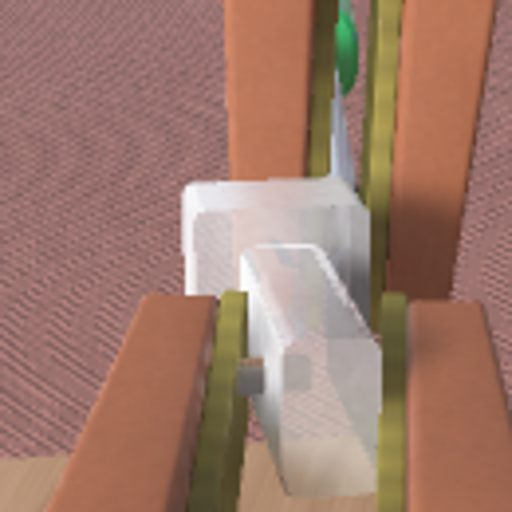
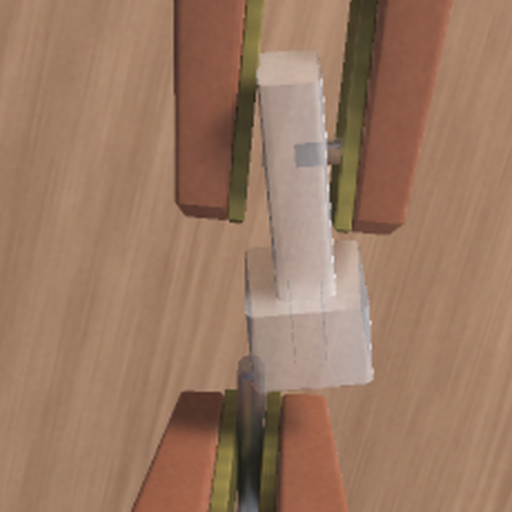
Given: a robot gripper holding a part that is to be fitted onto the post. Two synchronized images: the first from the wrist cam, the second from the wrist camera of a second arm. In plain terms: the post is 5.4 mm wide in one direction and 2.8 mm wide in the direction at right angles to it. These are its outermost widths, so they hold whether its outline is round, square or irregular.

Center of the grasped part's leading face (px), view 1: [267, 279]
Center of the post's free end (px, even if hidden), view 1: [350, 284]
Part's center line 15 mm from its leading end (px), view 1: [296, 343]
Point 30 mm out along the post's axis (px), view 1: [380, 493]
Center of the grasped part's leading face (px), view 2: [310, 351]
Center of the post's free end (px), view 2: [251, 364]
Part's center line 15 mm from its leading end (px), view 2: [299, 215]
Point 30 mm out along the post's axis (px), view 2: [255, 65]
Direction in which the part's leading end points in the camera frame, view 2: [0.07, 0.86, 0.50]
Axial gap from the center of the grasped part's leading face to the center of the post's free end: 2.1 mm
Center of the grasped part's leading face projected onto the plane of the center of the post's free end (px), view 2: [309, 370]
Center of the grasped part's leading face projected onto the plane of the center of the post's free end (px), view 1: [266, 267]

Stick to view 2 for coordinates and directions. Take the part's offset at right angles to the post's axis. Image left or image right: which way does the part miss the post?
Image right

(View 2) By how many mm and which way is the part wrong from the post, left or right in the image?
5.9 mm right

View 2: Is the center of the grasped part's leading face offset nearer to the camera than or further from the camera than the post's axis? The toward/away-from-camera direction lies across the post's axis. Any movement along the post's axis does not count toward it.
Nearer

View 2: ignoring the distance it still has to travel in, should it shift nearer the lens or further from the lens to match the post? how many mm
further from the lens, 1.1 mm

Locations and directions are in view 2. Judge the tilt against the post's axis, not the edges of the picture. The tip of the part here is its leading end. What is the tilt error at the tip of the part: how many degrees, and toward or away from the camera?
8° away from the camera

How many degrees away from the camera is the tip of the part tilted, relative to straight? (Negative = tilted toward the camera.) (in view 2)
8°

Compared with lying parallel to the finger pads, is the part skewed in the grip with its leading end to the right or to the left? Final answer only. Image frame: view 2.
Right

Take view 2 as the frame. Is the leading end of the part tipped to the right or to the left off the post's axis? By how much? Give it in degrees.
6° right

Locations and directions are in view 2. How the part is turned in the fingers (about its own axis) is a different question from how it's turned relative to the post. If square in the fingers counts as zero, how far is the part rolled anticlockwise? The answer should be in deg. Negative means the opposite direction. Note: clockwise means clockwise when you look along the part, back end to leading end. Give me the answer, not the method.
1

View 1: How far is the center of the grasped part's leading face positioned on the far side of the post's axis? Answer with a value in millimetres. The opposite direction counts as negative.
-1.9

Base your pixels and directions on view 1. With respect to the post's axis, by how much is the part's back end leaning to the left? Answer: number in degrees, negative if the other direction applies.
-7

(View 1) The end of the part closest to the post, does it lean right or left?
It leans left.
